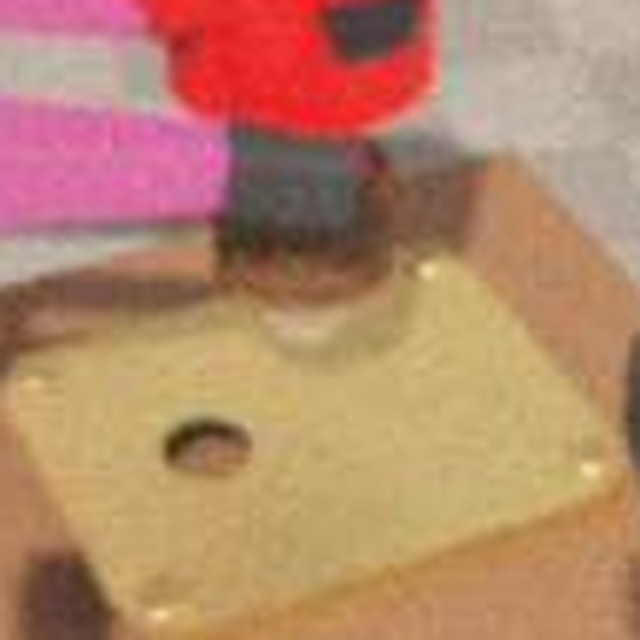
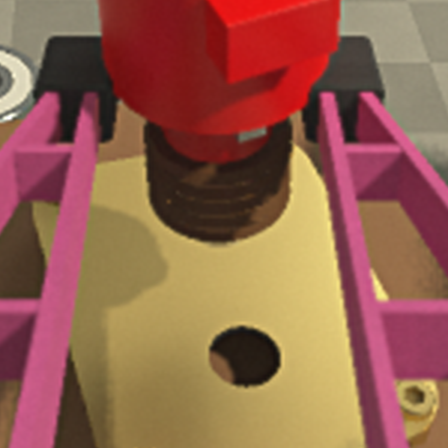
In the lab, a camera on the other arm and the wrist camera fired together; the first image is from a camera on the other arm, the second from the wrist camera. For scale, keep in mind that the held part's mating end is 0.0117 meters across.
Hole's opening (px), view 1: (206, 448)
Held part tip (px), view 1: (304, 325)
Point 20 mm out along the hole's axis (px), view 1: (204, 332)
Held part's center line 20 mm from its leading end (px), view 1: (302, 193)
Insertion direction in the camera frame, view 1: [0.01, 0.75, 0.66]
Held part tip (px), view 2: (219, 229)
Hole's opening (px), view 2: (244, 356)
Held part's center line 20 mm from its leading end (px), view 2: (218, 143)
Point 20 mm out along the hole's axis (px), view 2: (255, 276)
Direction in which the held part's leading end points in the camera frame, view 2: [0.02, 0.76, 0.65]
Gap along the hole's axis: 16 mm
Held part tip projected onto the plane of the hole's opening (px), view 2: (213, 290)
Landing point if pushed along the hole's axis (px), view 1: (302, 415)
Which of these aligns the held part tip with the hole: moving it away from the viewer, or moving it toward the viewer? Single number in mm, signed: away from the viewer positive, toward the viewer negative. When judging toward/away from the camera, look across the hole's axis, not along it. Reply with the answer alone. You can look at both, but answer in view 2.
-13
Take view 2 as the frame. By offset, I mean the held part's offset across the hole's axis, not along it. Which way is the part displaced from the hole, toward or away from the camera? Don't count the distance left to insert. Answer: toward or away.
away
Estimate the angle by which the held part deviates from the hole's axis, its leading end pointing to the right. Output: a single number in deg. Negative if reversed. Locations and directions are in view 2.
5
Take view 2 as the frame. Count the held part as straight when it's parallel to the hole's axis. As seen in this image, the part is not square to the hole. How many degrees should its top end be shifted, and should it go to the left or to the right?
5 degrees, to the right
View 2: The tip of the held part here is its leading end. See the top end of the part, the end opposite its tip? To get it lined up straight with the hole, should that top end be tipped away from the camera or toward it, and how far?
Away from the camera, 2 degrees.
